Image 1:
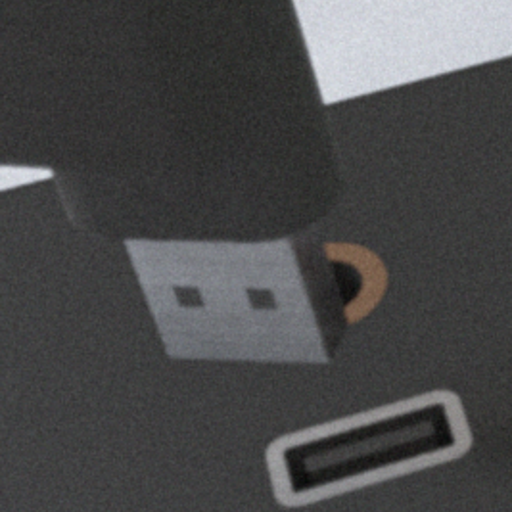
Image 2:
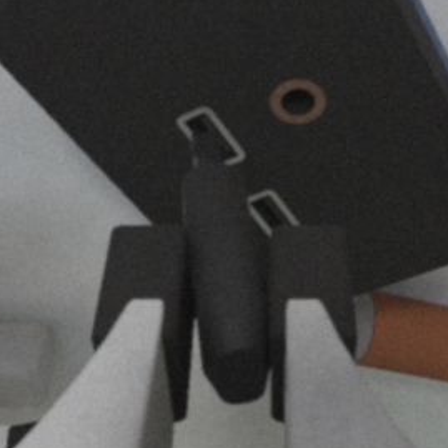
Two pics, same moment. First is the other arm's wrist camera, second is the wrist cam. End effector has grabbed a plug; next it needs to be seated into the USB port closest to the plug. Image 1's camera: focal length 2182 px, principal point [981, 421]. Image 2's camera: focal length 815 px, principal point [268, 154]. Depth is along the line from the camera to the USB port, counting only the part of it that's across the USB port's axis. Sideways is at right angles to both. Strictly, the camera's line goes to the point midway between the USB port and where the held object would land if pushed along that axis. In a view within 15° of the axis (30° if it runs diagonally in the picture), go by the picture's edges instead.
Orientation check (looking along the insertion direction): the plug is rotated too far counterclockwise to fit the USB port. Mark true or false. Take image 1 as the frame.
False
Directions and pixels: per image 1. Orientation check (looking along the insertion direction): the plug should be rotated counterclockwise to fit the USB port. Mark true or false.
True
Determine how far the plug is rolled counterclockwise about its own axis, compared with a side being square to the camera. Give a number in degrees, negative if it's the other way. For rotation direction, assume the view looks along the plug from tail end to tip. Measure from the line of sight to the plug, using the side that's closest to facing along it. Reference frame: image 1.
-33
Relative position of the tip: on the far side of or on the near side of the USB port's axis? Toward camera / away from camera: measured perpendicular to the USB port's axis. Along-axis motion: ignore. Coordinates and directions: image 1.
Far side
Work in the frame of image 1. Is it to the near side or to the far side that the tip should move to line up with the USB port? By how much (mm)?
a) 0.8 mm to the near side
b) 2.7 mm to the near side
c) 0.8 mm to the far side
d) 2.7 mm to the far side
b
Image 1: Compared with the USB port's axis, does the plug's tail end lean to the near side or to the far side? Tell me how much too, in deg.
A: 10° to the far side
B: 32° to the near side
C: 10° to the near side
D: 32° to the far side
A
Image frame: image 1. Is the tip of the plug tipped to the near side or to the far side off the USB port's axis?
Near side
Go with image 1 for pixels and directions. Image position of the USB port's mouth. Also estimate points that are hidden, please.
[369, 447]
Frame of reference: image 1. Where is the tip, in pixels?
[260, 343]
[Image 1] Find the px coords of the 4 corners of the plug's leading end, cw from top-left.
[194, 321], [352, 326], [329, 365], [168, 360]
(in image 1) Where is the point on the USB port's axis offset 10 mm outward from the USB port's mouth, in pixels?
[335, 357]
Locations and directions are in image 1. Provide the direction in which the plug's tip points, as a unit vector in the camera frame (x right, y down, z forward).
[0.07, 0.76, 0.64]
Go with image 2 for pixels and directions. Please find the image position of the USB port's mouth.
[211, 138]
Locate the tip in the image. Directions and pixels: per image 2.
[205, 159]
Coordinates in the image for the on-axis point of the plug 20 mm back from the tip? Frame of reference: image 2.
[219, 241]
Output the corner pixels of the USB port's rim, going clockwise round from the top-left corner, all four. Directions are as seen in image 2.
[183, 121], [205, 111], [239, 155], [217, 164]
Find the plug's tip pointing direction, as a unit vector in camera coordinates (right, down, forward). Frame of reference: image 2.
[-0.16, -0.62, 0.77]
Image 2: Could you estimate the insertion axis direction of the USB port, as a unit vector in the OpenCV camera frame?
[0.00, -0.67, 0.74]
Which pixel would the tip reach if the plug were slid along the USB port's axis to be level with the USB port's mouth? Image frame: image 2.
[209, 117]
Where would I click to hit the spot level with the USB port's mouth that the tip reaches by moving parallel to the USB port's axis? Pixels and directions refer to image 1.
[301, 444]
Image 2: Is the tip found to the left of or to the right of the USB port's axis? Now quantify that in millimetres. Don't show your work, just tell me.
0.8 mm left
